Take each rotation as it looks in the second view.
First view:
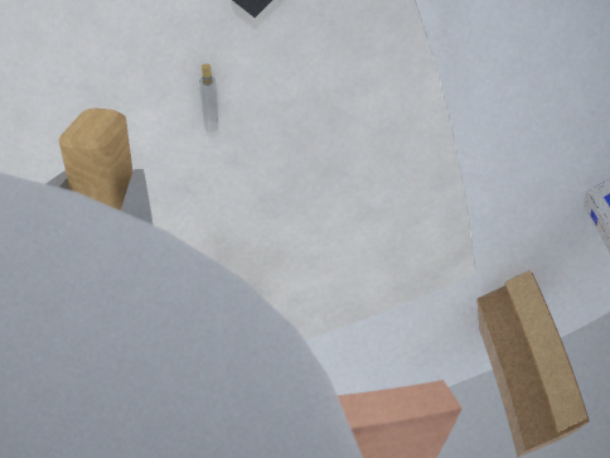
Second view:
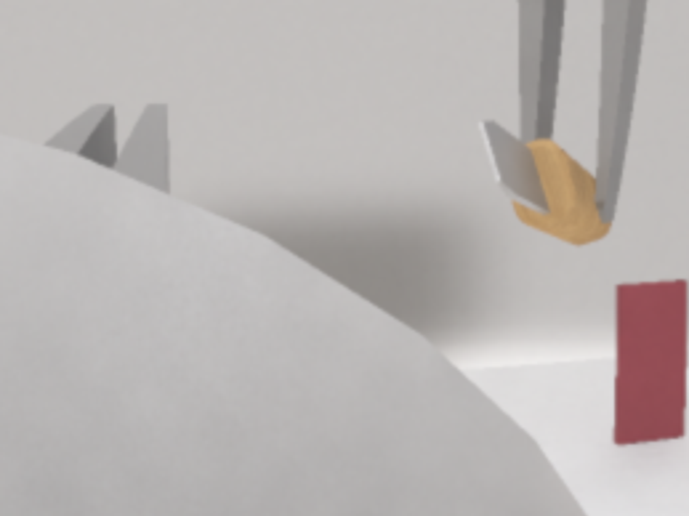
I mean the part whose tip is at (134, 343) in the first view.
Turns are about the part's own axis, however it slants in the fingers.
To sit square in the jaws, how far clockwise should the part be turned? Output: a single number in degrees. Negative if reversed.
17.7
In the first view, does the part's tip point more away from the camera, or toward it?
away
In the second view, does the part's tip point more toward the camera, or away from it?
toward
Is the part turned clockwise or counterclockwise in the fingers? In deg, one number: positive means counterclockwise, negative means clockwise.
17.7
